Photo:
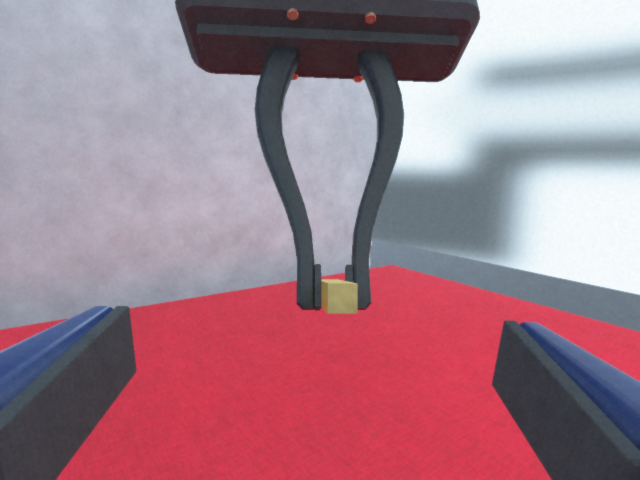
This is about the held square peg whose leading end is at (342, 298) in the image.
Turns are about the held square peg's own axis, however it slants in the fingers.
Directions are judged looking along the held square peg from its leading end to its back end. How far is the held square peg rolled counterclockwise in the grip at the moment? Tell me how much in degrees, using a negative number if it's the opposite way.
0
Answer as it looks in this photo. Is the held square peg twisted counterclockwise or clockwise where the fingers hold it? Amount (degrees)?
0°
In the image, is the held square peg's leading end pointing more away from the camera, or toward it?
toward
